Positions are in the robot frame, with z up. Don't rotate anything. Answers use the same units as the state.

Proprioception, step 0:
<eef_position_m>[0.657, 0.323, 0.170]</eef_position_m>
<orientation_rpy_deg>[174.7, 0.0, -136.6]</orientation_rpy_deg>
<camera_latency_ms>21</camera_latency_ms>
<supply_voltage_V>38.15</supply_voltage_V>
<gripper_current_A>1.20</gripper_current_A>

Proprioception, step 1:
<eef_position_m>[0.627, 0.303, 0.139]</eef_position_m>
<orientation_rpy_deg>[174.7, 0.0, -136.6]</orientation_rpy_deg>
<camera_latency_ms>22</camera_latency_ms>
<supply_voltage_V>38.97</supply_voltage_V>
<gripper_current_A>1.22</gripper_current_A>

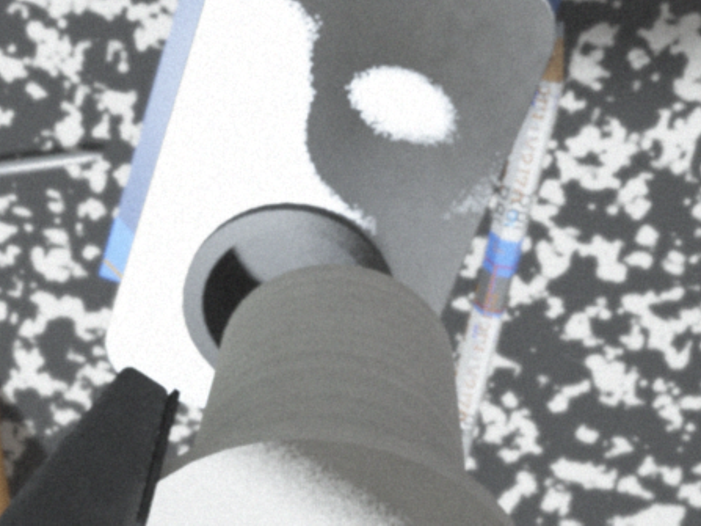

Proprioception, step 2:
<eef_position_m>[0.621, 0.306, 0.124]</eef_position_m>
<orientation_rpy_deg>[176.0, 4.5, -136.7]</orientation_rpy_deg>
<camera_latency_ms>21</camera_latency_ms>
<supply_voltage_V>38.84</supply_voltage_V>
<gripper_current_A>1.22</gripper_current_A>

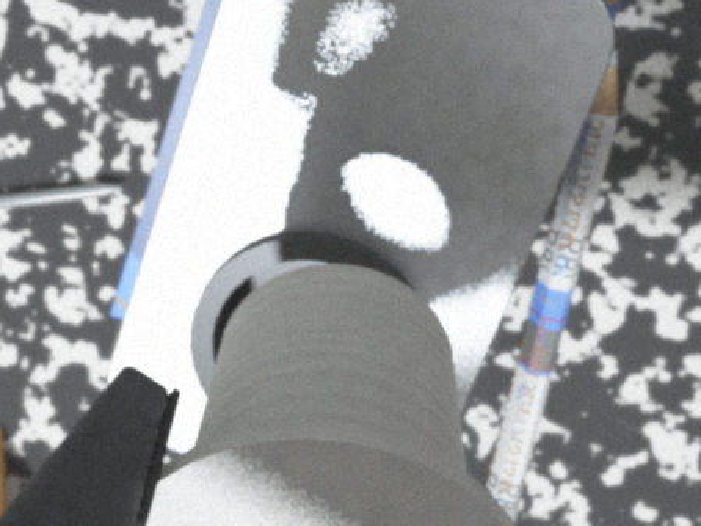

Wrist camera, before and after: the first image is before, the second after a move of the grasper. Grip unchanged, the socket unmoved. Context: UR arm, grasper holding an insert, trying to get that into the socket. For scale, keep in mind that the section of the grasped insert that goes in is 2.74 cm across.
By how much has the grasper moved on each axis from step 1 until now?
[-0.006, 0.003, -0.015]

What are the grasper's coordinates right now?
[0.621, 0.306, 0.124]

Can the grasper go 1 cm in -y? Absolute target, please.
[0.621, 0.296, 0.124]
